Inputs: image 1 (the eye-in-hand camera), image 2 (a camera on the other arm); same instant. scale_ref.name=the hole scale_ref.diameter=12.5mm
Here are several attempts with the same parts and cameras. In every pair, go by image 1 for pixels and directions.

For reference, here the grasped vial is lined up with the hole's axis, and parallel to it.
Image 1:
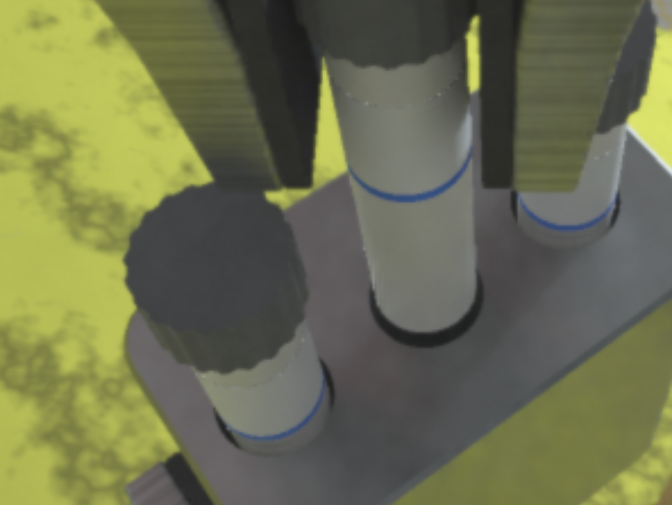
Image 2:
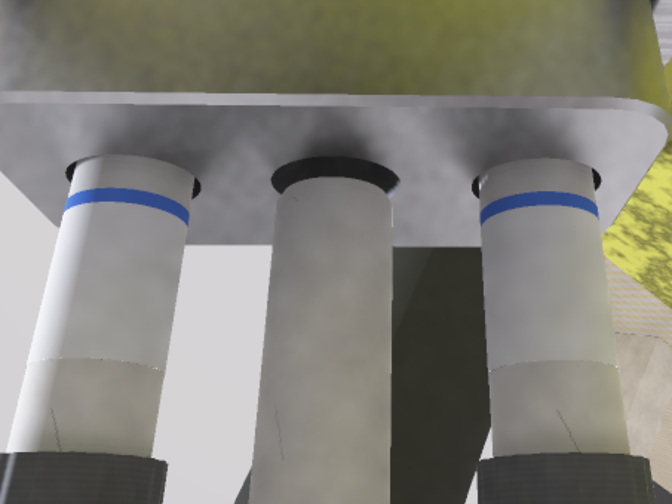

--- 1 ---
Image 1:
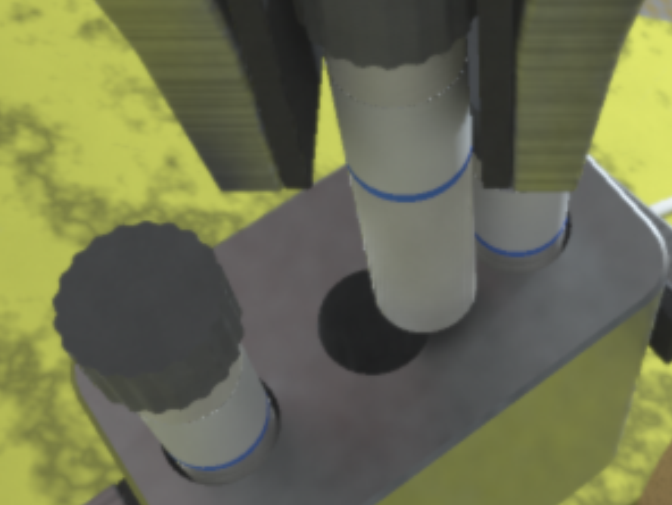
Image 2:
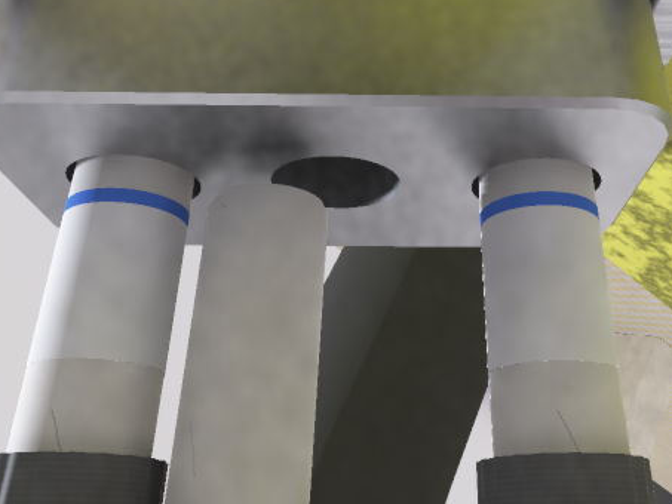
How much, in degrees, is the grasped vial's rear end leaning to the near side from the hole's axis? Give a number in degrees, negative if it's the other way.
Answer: -1

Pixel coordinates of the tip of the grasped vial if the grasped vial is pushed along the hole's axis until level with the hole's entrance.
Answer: (426, 298)

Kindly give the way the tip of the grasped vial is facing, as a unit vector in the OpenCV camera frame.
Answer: [0.00, 0.52, 0.86]

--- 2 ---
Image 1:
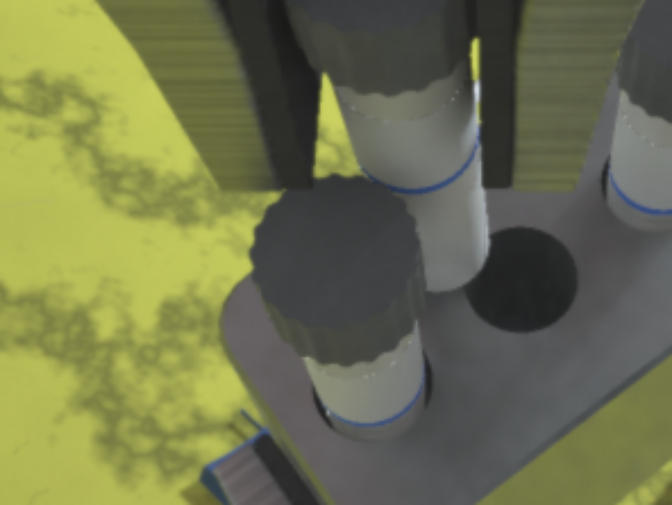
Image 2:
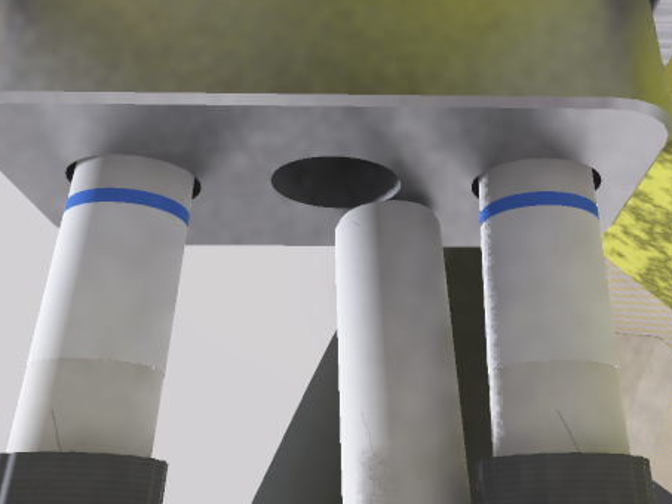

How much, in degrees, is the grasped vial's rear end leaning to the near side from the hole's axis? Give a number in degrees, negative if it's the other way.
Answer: +6

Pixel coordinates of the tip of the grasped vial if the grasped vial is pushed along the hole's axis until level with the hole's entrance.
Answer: (439, 248)

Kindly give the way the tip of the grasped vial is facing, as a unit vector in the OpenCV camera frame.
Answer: [0.03, 0.40, 0.92]

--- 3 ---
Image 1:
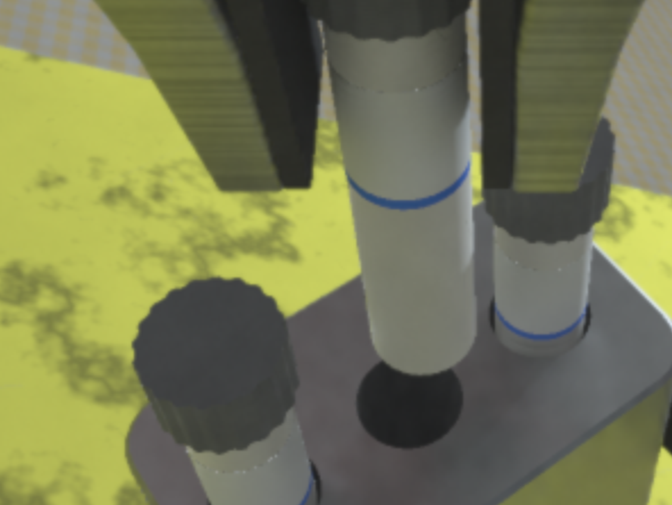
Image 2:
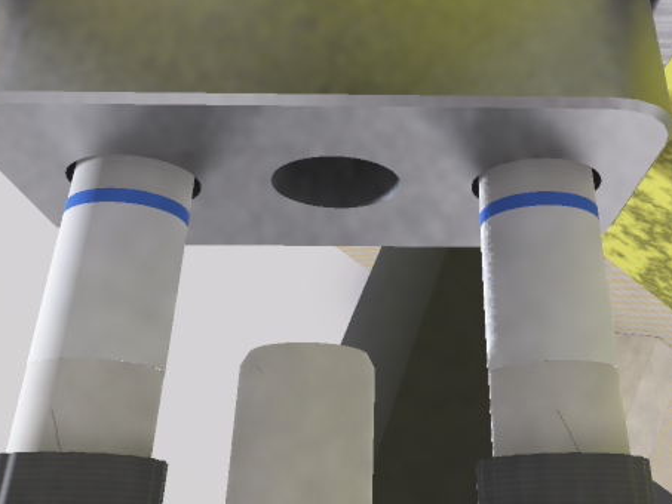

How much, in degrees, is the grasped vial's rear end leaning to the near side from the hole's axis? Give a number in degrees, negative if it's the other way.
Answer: 0

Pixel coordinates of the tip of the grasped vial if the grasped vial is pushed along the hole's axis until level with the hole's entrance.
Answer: (431, 407)

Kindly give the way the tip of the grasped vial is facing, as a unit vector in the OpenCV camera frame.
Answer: [0.00, 0.63, 0.77]
